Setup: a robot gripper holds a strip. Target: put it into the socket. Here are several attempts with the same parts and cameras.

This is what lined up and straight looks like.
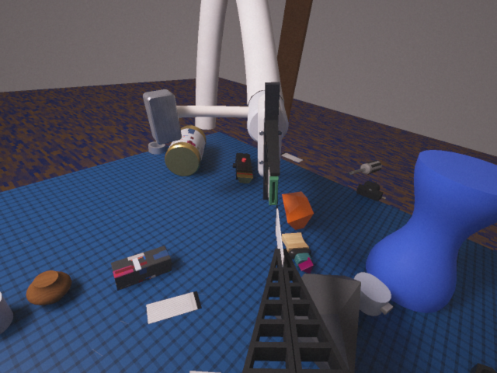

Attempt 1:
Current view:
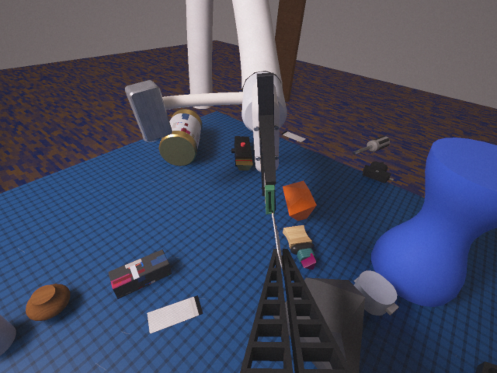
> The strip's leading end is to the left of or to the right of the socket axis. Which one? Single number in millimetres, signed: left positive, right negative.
-2.2

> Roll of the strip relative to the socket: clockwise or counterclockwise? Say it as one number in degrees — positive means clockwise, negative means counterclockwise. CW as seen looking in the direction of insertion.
-10.9

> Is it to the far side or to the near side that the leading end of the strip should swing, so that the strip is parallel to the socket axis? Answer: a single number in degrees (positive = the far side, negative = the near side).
-15.6

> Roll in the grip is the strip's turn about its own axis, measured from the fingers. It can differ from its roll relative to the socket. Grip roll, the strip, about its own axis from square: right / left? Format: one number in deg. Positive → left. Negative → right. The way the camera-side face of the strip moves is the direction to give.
13.8

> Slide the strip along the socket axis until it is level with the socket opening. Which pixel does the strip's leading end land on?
(273, 209)

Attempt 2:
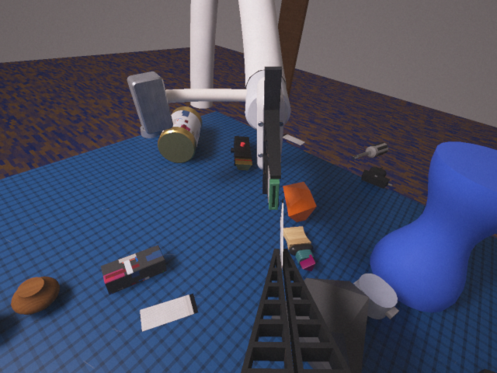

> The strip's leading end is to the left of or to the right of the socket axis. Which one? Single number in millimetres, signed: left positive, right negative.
-4.7

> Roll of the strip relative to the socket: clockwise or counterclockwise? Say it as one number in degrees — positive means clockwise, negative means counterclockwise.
0.2

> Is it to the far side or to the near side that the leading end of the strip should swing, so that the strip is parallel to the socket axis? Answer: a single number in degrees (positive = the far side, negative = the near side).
7.5

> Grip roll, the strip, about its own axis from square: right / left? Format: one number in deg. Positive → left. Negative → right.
0.3

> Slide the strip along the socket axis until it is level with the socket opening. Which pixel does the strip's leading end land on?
(280, 197)

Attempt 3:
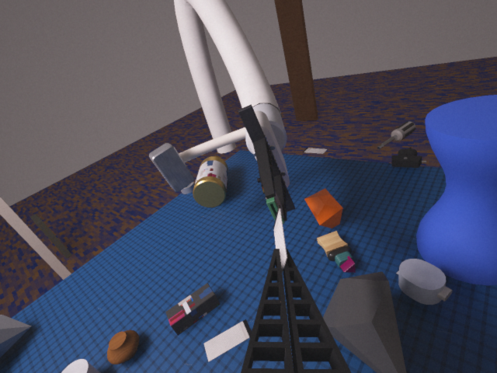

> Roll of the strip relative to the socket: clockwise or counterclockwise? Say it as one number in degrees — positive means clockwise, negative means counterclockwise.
31.4

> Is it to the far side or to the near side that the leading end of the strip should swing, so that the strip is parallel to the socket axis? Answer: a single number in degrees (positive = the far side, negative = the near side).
0.0

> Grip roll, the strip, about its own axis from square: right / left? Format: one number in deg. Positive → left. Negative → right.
-9.2

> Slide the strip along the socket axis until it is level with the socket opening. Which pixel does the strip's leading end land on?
(274, 198)

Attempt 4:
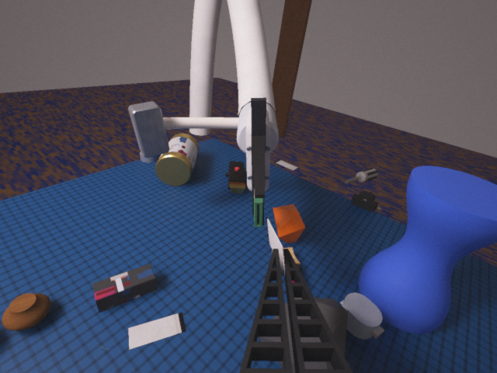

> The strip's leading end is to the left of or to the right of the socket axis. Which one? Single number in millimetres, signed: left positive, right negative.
-6.4

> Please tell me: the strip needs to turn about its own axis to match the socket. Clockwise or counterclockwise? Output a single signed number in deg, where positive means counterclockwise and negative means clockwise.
-4.7

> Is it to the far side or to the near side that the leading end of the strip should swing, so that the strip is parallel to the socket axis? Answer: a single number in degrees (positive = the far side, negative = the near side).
-18.0

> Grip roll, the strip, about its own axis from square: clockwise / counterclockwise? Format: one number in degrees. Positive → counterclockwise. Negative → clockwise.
6.0

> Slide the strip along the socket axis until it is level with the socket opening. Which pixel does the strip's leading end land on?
(266, 216)

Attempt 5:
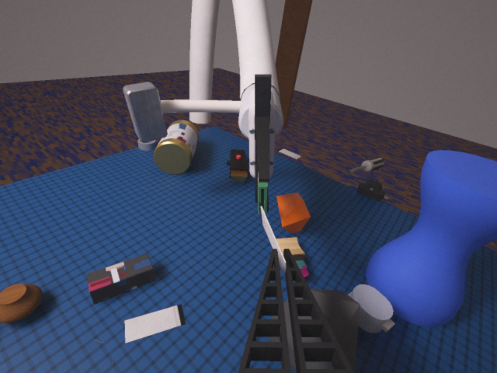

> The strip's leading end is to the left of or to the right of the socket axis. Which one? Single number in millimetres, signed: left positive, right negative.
1.7

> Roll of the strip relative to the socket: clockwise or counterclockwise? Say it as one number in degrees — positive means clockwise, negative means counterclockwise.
-6.8

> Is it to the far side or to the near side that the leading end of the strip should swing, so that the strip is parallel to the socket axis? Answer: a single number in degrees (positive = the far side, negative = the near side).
8.4

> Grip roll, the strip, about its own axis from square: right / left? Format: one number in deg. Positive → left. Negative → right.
5.7

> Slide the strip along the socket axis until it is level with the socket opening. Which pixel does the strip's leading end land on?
(260, 204)

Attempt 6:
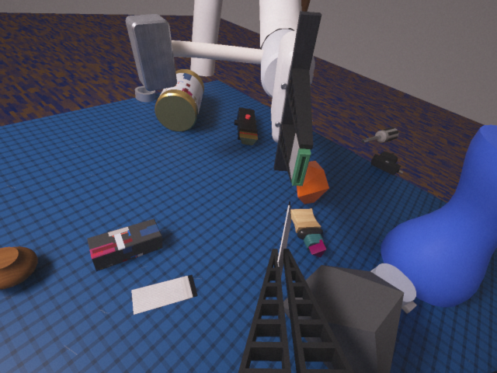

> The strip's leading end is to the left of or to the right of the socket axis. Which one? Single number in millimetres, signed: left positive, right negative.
10.7

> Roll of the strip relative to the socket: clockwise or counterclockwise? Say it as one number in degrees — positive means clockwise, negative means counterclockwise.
-11.5

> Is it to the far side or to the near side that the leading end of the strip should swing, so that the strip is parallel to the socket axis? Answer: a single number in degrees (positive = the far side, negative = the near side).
-3.4

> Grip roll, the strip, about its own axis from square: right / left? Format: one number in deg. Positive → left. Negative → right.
7.0

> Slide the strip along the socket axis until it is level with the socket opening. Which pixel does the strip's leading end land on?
(290, 209)

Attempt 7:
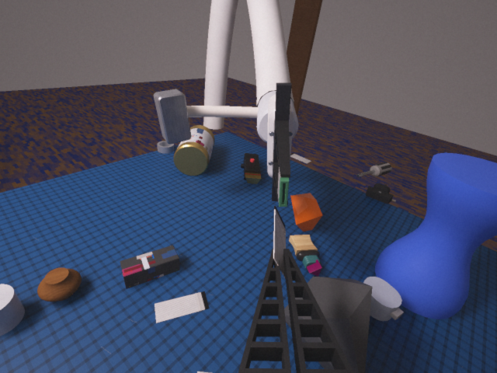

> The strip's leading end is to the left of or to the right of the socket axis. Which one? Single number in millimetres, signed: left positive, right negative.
4.6

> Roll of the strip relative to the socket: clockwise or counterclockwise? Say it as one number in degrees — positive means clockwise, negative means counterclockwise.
-24.3

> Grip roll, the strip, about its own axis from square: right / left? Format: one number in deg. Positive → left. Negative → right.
24.3

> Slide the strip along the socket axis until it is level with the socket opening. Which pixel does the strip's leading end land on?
(278, 194)
